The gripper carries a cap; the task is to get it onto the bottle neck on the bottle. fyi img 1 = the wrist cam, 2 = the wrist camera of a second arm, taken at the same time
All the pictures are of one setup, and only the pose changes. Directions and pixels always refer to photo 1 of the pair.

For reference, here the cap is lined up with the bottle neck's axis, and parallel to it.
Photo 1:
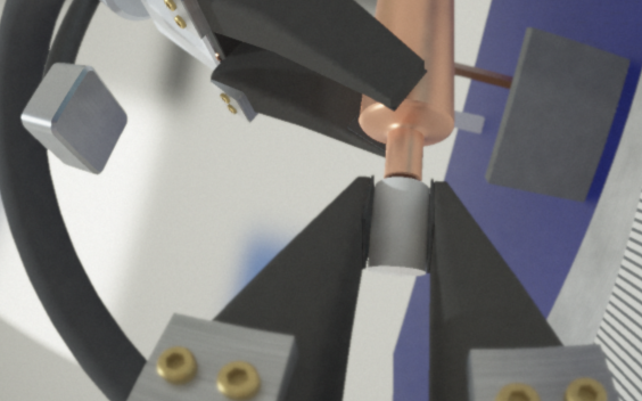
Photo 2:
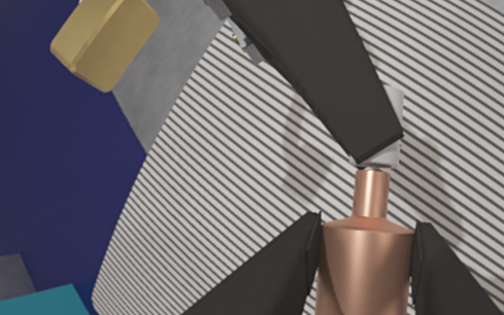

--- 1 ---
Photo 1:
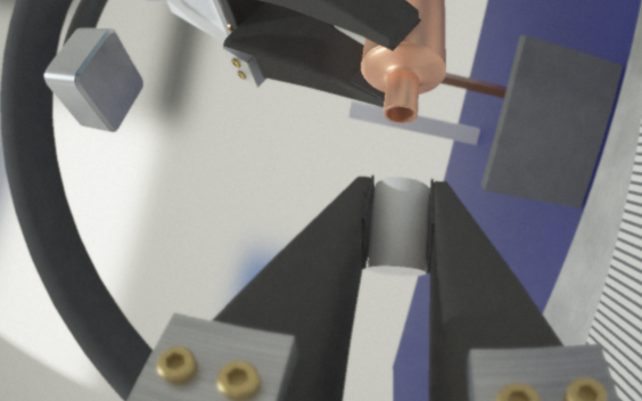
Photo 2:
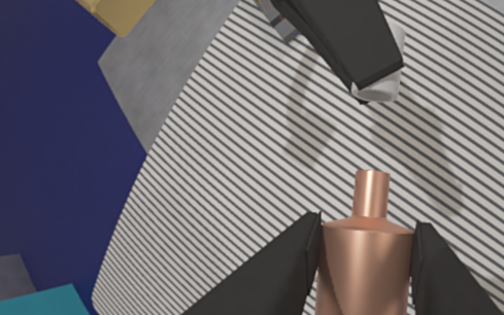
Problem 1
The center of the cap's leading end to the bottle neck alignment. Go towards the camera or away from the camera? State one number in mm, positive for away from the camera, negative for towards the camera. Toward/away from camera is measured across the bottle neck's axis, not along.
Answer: 1.8
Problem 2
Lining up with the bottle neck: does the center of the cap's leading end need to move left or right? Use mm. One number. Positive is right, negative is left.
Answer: -1.7
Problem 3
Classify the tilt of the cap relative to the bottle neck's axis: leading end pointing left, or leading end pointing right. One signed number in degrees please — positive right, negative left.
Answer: 0.9
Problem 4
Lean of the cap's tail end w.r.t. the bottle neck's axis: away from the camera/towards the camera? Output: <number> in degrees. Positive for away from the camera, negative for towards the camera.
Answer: 2.1
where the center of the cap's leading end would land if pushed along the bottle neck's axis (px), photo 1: [406, 111]

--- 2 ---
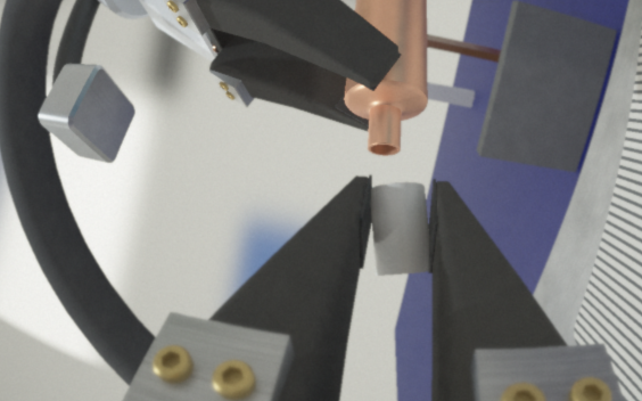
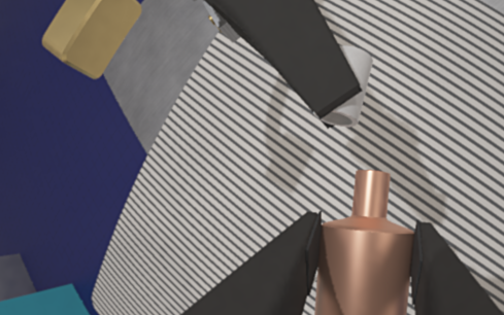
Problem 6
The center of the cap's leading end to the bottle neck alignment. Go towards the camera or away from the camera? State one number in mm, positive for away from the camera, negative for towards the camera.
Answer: 13.6
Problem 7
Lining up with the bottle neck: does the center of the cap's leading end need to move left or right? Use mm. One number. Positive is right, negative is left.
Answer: -4.1
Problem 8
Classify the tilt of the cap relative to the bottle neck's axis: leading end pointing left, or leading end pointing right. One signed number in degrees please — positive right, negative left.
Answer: -6.0
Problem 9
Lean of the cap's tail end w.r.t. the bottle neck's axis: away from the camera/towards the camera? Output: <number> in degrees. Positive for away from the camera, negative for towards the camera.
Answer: 6.6
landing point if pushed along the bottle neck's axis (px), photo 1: [398, 131]

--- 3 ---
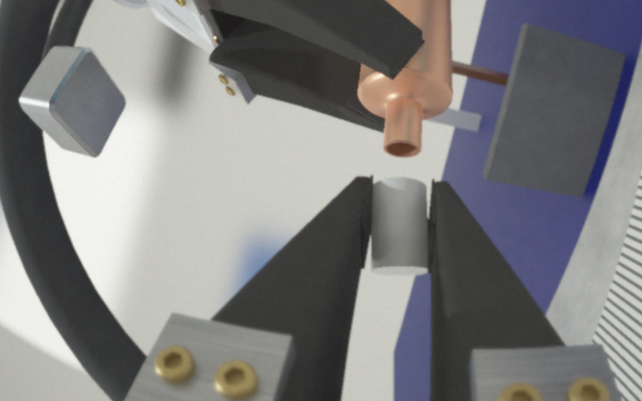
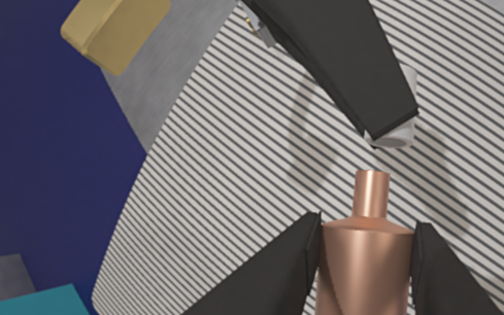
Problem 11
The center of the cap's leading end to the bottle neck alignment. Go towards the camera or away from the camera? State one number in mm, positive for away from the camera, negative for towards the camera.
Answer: -3.8
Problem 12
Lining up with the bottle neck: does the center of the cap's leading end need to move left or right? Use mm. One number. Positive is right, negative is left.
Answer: 0.2
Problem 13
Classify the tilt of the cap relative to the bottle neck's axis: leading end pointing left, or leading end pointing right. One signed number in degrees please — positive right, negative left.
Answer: -3.4
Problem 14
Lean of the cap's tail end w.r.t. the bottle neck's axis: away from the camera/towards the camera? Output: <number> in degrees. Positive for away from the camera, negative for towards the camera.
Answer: -0.3
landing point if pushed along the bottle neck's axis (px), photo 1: [401, 155]

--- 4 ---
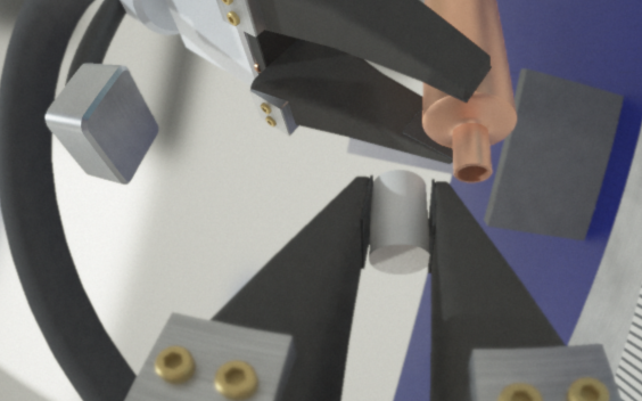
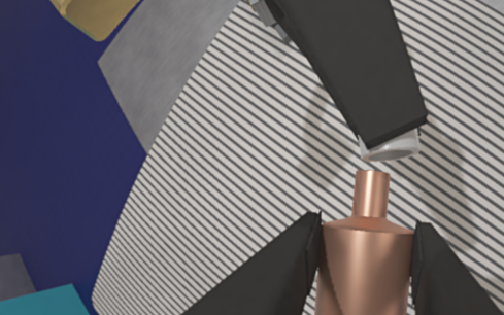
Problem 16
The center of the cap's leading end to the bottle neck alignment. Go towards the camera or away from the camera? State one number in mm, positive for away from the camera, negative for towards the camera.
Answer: -2.8
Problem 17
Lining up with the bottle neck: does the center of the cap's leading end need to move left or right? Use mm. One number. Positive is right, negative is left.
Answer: 19.7
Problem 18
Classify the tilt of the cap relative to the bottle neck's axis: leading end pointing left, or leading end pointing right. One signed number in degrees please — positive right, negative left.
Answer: -3.7
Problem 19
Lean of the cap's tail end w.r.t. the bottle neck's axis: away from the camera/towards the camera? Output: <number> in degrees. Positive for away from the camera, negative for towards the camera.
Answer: -12.0
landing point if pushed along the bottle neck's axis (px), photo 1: [399, 179]
